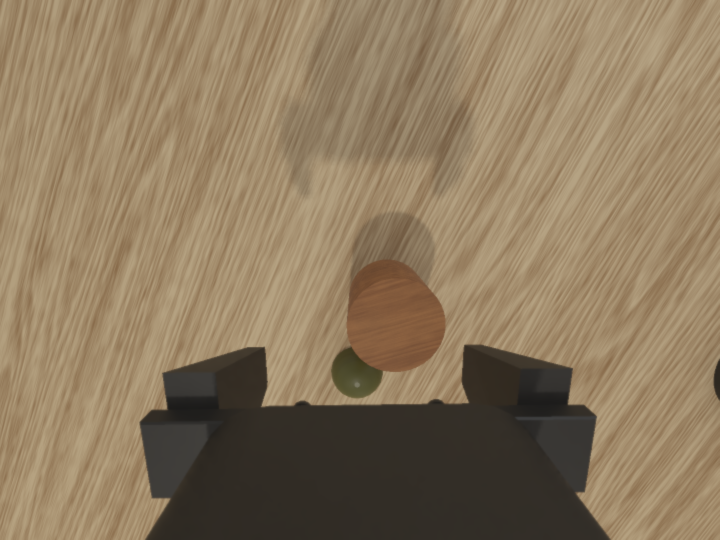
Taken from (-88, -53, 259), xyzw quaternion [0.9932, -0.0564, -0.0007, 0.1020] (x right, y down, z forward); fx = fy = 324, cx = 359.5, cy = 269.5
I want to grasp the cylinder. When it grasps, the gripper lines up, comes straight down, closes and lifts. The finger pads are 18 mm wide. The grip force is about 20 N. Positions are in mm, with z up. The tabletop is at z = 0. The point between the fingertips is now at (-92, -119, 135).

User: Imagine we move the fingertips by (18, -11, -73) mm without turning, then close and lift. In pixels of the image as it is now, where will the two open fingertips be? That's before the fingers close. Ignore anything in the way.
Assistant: (328, 322) and (455, 320)

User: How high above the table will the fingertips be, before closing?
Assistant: 62 mm

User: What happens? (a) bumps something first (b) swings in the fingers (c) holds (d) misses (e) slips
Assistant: c
